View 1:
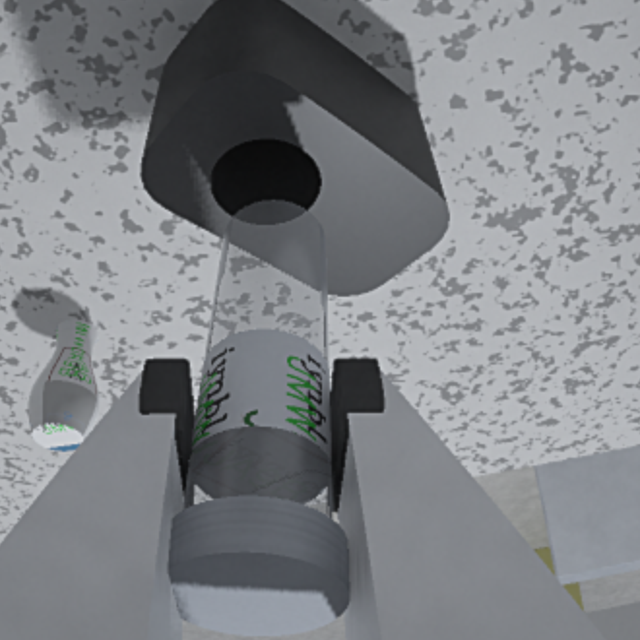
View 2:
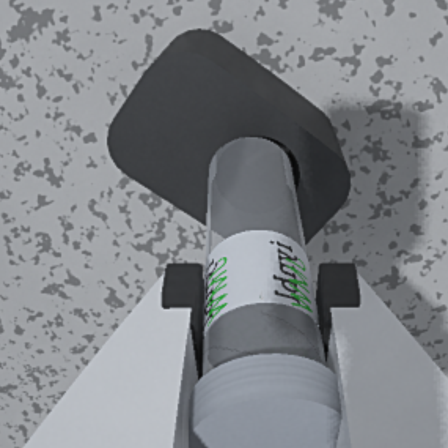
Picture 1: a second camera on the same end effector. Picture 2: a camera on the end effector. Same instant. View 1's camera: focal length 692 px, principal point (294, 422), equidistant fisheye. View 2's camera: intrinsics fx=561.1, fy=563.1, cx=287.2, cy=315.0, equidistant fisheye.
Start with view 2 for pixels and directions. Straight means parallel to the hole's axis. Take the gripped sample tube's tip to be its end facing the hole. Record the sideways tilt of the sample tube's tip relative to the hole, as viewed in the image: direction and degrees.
Left, 3°
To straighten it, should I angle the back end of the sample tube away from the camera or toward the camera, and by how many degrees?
Toward the camera, 8 degrees
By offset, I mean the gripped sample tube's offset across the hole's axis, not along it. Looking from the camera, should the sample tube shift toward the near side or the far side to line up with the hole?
Far side
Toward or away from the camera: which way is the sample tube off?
Toward the camera
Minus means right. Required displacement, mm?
-2.0 mm
